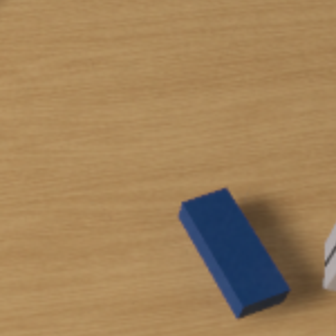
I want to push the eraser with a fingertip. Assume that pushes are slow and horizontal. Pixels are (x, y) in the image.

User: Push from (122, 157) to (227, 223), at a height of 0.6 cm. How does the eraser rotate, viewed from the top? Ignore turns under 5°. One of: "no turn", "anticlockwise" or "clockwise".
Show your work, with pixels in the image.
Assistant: In the image, it goes mostly right.
The center of mass is at (231, 251).
The push's line passes above the center of mass.
Pushing right, above the center of mass, turns it clockwise.
Answer: clockwise
